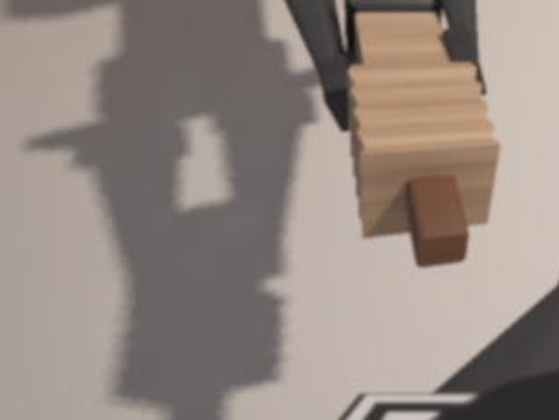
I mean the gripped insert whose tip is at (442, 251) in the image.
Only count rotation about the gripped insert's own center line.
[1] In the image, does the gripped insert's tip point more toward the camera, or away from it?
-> toward

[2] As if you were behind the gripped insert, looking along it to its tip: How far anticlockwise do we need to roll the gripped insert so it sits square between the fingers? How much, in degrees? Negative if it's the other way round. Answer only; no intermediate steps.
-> -17
